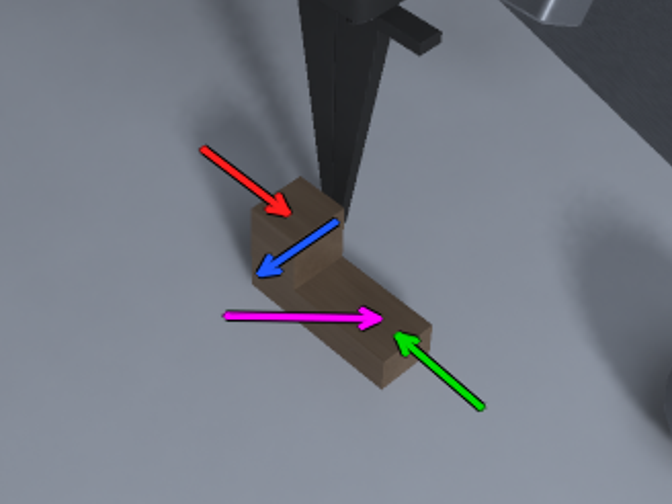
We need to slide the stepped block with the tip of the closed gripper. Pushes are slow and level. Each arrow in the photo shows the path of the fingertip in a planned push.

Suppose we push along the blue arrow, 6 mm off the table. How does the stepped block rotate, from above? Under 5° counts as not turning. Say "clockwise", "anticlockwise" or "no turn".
anticlockwise
